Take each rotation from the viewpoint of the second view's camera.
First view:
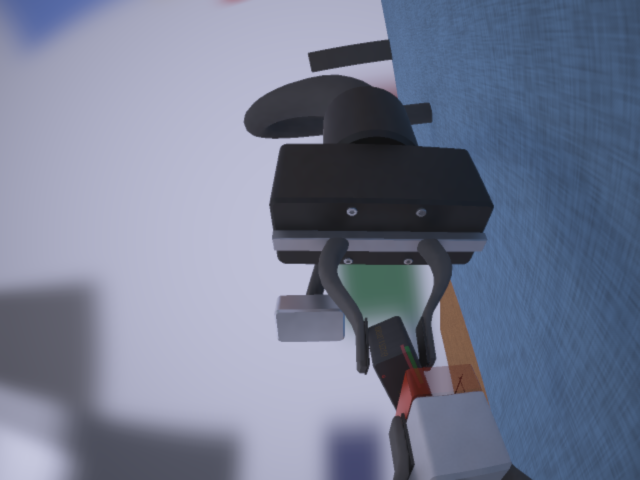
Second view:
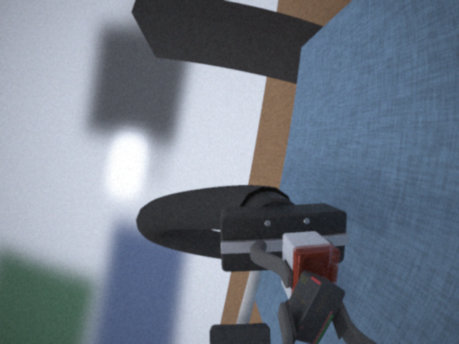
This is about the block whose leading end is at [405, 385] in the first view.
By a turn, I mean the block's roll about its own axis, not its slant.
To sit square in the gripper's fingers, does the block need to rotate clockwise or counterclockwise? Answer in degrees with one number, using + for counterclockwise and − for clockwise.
26
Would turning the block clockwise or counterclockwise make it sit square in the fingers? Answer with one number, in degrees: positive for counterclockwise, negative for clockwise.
26
